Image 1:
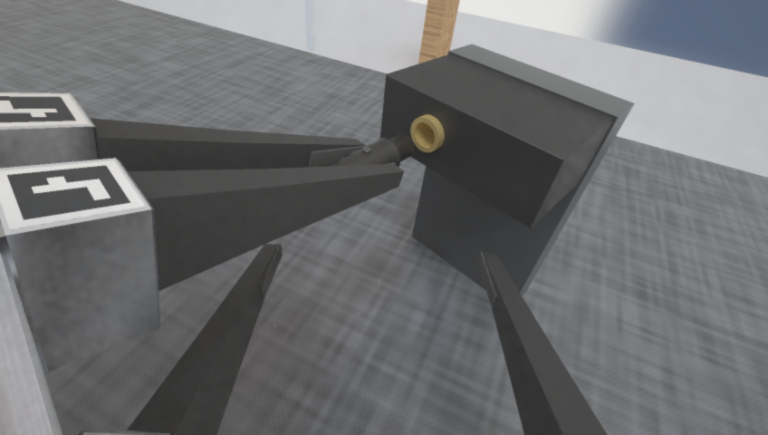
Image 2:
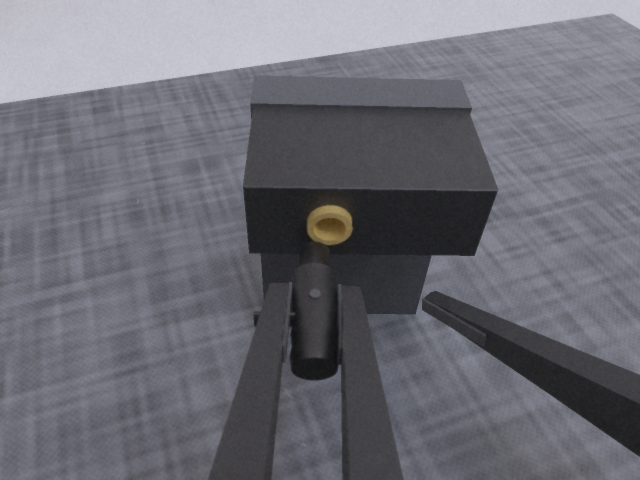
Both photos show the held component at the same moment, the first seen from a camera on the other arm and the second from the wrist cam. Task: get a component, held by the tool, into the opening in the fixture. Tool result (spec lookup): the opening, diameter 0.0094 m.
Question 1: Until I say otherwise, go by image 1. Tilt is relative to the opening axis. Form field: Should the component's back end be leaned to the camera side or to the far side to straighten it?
The back end should be leaned 2° to the camera side.
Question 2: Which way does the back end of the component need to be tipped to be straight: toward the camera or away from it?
The back end needs to be tipped toward the camera.
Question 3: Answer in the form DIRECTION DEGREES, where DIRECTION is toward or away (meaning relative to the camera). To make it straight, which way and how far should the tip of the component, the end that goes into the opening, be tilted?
away 2
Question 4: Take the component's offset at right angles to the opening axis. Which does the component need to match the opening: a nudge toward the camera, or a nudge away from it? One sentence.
It needs a nudge toward the camera.
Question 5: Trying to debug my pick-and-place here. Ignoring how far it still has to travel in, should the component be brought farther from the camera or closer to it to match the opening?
Closer
